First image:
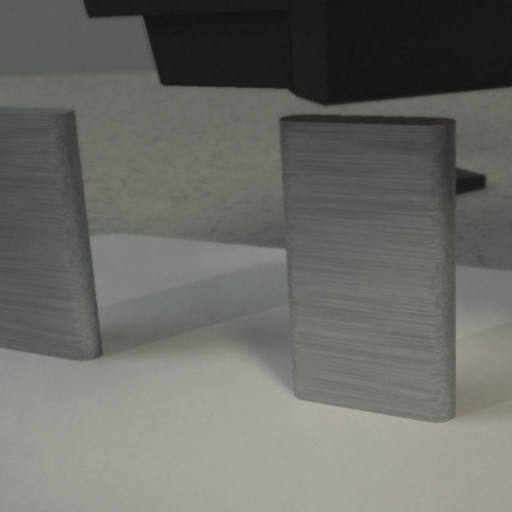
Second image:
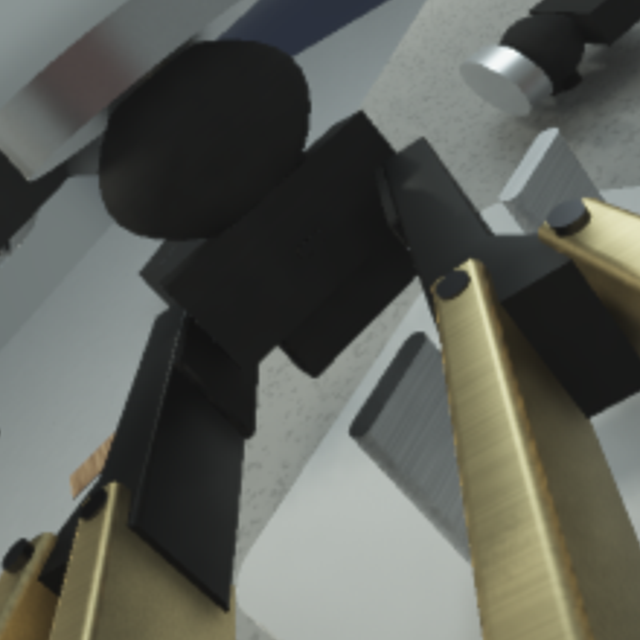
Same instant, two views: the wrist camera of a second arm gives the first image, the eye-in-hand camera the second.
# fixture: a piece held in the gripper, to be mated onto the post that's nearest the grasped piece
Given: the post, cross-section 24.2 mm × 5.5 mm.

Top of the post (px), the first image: [364, 119]
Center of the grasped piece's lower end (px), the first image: [273, 72]
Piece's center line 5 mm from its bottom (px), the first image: [265, 33]
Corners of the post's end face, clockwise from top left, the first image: [273, 121], [291, 113], [460, 117], [445, 125]
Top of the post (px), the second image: [388, 382]
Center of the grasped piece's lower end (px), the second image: [363, 317]
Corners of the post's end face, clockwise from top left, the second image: [410, 331], [430, 332], [363, 440], [343, 434]
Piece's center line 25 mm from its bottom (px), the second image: [279, 220]
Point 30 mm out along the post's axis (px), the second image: [287, 266]
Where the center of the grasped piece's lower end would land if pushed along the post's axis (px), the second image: [384, 342]
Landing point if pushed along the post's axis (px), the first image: [276, 129]
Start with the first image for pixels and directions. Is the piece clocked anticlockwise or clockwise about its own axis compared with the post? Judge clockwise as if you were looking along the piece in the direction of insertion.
Clockwise
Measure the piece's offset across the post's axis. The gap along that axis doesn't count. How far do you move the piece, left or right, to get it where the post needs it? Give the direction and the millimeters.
11 mm right
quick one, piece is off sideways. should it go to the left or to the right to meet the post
to the right
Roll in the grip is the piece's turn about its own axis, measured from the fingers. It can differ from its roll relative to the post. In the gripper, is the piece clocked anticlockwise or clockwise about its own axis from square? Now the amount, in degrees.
Anticlockwise, 28 degrees
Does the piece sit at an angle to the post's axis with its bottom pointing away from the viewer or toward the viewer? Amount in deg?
Away, 8 degrees
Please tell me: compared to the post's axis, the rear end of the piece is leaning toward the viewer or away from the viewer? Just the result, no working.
Toward
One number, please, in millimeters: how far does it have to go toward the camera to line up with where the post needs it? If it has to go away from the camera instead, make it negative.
-3 mm
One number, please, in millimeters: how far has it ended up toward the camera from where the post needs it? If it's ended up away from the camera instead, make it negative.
+3 mm
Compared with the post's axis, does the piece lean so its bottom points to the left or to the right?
Right
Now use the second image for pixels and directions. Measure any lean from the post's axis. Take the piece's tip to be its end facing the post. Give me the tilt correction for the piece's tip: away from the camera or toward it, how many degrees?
Away from the camera, 11°
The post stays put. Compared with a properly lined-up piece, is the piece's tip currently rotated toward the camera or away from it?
The tip is rotated 11° toward the camera.
